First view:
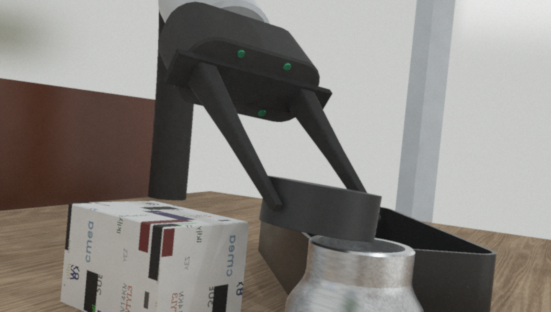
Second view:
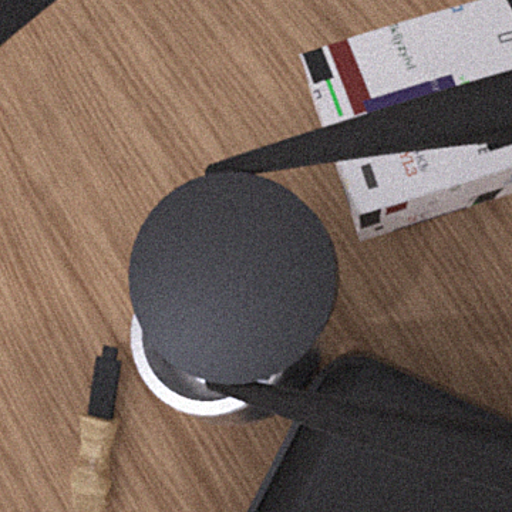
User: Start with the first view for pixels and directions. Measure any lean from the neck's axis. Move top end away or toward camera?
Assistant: toward
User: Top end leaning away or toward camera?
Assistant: away
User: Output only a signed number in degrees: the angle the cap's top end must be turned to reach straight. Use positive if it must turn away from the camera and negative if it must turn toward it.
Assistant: -3.6
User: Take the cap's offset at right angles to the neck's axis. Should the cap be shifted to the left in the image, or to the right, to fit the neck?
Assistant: It should be shifted to the right.
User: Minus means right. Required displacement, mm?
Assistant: -23.6 mm
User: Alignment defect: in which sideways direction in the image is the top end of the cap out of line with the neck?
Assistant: Right
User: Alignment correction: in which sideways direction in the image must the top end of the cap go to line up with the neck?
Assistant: Left
